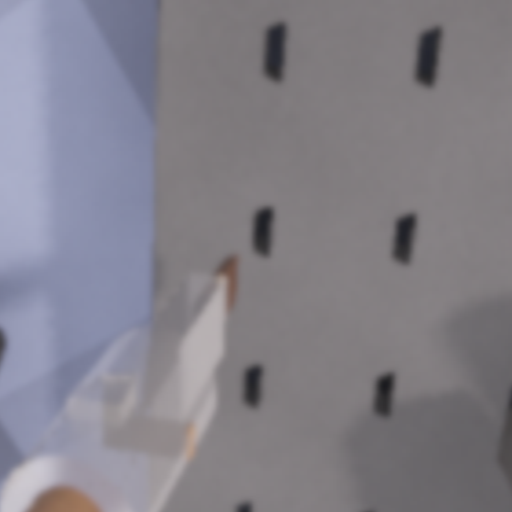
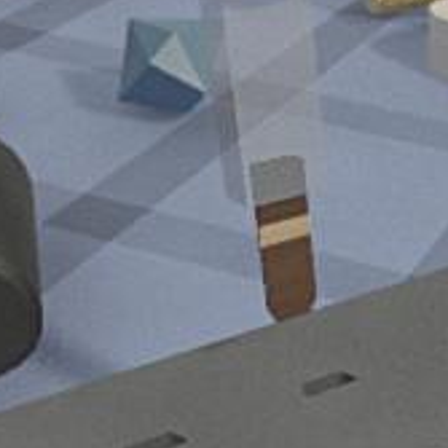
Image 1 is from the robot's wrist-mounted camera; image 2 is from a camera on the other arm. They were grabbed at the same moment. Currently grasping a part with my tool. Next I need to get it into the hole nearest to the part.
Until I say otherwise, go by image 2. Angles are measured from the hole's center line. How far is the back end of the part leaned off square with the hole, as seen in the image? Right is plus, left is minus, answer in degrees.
-5°

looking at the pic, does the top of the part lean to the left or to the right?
left

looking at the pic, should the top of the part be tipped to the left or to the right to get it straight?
right

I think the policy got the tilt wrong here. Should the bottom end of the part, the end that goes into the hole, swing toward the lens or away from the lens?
away

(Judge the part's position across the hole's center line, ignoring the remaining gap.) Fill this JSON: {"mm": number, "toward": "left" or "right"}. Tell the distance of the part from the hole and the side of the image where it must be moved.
{"mm": 4, "toward": "right"}

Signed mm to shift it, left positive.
-4 mm

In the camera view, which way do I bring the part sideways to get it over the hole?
To the right

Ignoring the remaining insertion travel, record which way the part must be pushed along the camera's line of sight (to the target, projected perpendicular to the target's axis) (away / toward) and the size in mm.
Toward, 1 mm

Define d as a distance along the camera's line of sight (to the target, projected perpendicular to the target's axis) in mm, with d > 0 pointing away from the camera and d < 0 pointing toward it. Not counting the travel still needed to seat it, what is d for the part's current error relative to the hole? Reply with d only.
1

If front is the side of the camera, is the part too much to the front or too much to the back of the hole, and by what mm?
Too much to the back, 1 mm.
